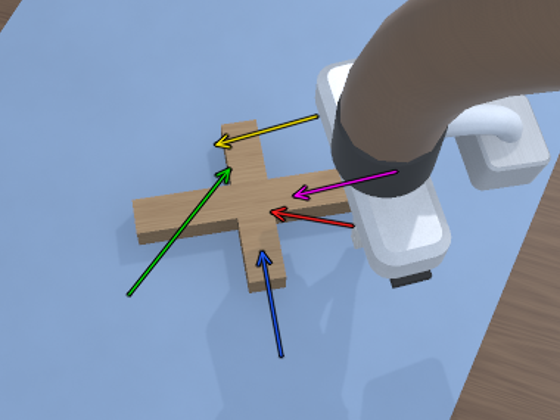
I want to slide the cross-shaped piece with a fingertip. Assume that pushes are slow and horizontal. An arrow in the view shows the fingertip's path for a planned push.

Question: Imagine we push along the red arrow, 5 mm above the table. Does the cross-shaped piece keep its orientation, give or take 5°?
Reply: No.
